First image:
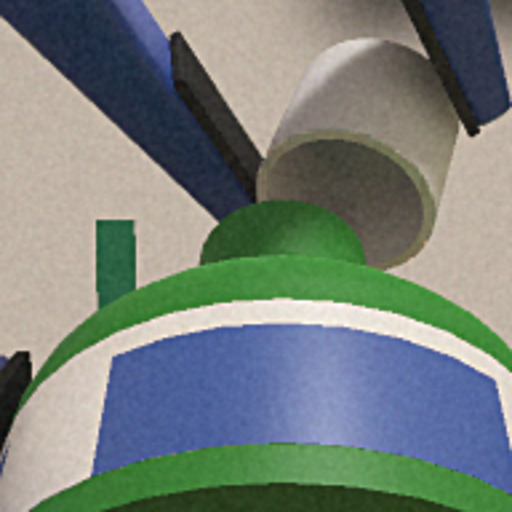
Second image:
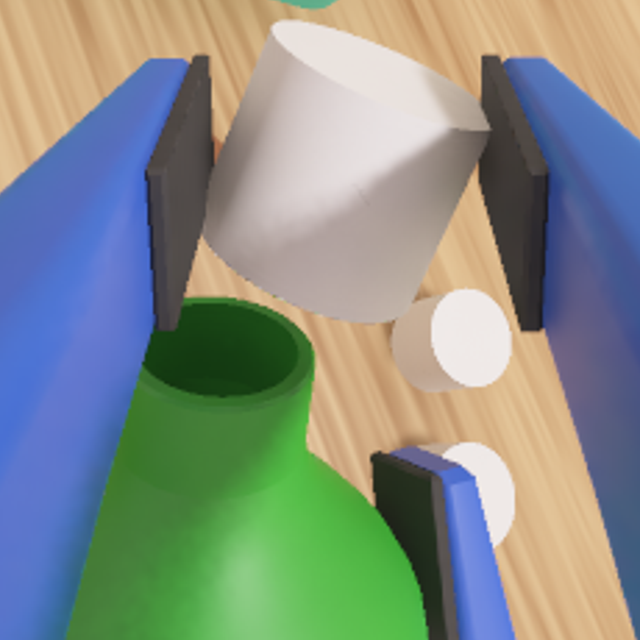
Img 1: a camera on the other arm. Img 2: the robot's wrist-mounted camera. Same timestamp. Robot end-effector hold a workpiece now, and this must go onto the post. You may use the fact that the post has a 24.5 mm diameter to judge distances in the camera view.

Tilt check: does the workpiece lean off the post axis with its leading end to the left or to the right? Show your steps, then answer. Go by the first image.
Leading end at x=343, y=206
20 mm back along its center line: x=370, y=130
If it were straight, that would be at x=338, y=136
The difference has a component of 32.2 px to the right
At about 5.92 px/mm, that's 32.2 / 5.92 = 5.4 mm
Its back end leans asin(5.4 / 20) = 16° that way, so its leading end points to the left
Final answer: left
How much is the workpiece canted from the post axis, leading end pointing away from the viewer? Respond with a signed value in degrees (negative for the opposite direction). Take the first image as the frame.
+4
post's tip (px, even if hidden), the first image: x=282, y=265
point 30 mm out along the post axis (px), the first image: x=282, y=152
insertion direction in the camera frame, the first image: [0.00, 0.67, -0.74]
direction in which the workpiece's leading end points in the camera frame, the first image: [-0.27, 0.70, -0.66]
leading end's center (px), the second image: x=303, y=254
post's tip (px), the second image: x=217, y=346
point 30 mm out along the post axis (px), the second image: x=241, y=119
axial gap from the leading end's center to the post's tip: 12.3 mm
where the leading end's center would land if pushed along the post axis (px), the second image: x=292, y=342
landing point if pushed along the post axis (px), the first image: x=347, y=255
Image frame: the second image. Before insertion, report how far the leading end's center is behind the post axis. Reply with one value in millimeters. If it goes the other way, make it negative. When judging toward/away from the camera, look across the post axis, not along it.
+2.7
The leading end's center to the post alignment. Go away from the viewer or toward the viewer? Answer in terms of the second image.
toward
